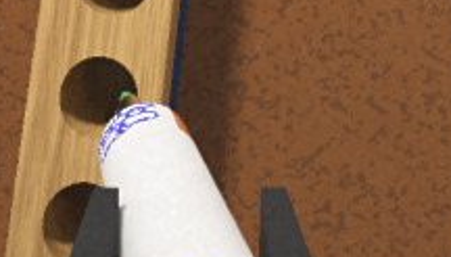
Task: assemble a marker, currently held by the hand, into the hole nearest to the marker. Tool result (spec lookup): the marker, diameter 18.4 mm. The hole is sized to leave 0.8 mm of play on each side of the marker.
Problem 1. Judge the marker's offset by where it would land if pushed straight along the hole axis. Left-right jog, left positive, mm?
7.6 mm
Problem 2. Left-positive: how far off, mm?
-7.6 mm
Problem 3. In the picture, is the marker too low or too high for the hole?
It's too high in the picture.
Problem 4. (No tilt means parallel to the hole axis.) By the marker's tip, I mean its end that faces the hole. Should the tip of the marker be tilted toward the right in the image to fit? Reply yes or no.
yes
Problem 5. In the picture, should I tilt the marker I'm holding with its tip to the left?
No
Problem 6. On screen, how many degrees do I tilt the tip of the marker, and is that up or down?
9°, down
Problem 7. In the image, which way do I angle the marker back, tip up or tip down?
Tip down
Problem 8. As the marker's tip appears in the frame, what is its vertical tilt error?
Tip tilted up
